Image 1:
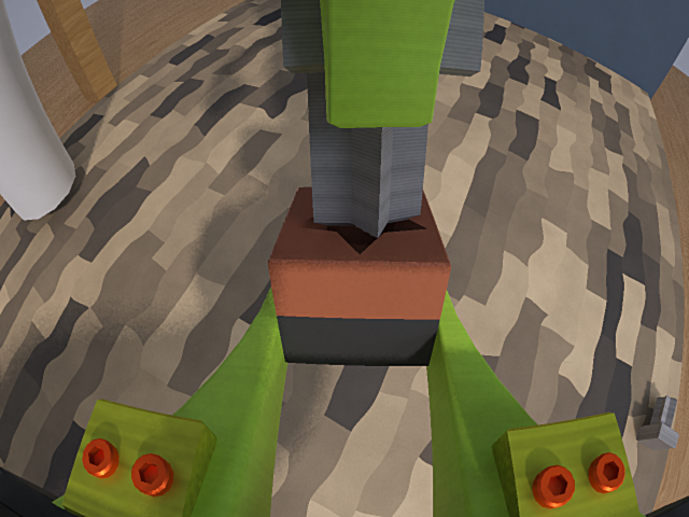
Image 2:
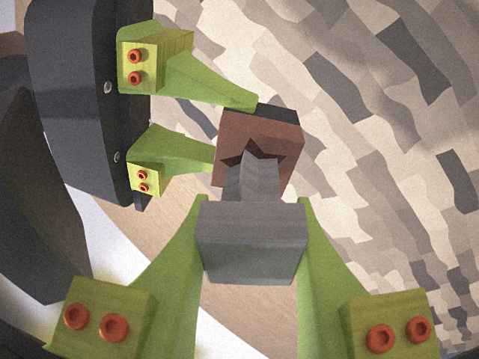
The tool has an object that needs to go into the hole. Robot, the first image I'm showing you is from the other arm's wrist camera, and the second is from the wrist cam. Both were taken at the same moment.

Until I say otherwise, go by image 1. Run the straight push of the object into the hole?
Not yet. Twist the object 11° clockwise, as seen from its rear end. Then push it straight in.
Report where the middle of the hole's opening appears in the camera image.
(360, 217)
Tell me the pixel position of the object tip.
(364, 216)
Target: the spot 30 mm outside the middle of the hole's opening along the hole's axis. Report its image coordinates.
(361, 43)
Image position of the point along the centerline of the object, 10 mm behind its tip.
(365, 163)
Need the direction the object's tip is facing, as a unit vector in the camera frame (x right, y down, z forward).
[0.01, 0.83, 0.56]
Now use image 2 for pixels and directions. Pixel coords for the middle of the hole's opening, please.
(254, 166)
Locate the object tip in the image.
(253, 168)
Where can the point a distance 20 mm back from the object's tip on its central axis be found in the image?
(252, 212)
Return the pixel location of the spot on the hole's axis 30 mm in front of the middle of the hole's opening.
(251, 239)
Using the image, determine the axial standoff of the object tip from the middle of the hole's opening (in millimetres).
0
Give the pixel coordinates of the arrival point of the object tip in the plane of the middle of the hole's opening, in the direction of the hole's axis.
(253, 168)
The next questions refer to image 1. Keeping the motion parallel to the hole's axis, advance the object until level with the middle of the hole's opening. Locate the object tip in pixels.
(364, 217)
